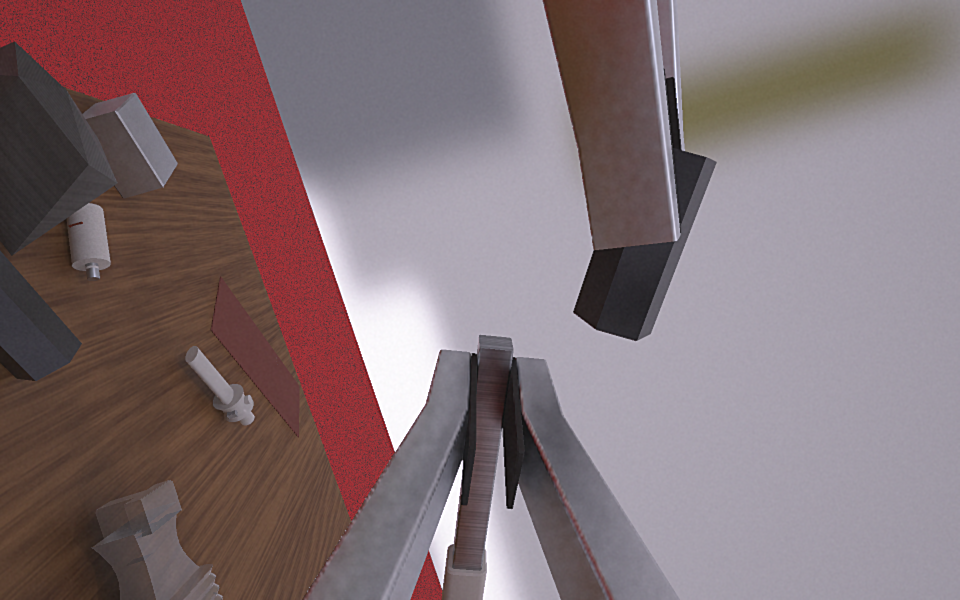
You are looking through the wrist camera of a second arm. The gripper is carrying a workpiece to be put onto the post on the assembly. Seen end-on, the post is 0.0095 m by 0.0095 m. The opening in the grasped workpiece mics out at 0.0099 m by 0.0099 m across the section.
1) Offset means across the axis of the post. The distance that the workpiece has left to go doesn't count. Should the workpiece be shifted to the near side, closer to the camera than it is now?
Yes
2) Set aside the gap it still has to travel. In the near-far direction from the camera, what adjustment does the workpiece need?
Move it nearer the camera.
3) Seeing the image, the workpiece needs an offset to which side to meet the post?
The left
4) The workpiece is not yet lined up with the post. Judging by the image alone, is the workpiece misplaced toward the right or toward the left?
Toward the right
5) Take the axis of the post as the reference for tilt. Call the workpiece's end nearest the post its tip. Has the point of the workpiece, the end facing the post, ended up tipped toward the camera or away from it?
Toward the camera
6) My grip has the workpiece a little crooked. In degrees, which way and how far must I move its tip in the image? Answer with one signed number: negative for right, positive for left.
-8°
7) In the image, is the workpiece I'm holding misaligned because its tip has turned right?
No
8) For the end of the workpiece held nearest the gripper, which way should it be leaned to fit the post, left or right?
left
